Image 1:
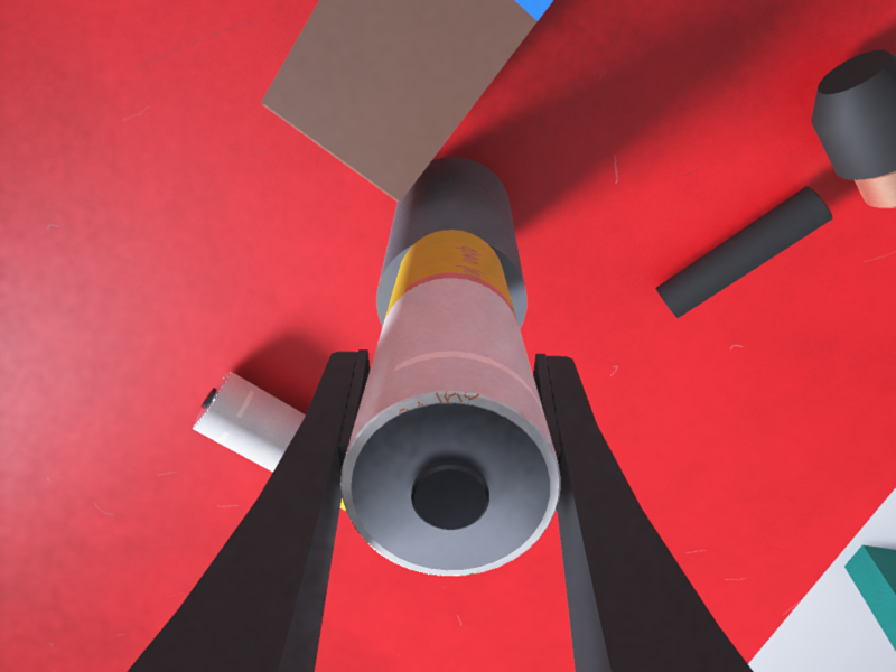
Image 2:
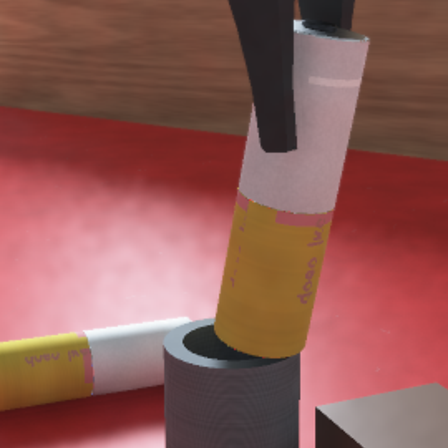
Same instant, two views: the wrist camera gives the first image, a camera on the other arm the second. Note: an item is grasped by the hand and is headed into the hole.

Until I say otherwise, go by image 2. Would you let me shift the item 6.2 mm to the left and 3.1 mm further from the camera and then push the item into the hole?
No. Tilt the item's back end 10 deg to the left and 6 deg further from the camera, pivoting on its tip. Then make that move, and slide it straight in.
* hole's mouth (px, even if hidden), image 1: x=451, y=305
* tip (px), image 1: x=450, y=281
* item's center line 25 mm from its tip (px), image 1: x=450, y=325
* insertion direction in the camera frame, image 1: [0.03, -0.55, 0.84]
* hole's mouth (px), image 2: x=231, y=340
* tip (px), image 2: x=259, y=335
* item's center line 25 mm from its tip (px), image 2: x=279, y=232
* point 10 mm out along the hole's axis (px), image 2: x=231, y=299
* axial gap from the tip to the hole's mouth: 2.6 mm
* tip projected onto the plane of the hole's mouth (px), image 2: x=259, y=346
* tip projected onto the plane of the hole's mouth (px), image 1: x=450, y=275
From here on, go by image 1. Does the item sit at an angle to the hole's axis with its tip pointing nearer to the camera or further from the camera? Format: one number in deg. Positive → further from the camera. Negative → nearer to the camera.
+11
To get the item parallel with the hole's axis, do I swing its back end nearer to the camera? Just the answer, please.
no
